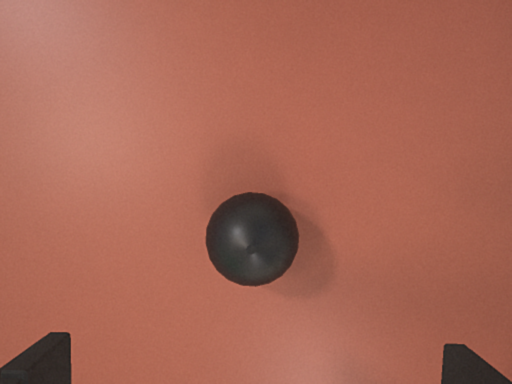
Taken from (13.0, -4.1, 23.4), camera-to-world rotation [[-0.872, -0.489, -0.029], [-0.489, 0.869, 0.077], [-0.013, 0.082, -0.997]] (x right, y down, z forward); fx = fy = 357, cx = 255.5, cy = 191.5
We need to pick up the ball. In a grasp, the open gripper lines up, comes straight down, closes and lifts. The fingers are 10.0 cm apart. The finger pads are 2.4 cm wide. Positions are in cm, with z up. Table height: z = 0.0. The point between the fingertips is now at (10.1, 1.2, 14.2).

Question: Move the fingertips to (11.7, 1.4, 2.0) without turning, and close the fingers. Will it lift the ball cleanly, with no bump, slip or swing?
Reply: Yes

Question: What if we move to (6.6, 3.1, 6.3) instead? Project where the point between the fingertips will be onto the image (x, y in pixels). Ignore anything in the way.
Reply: (300, 352)

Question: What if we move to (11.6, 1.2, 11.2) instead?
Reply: (220, 312)
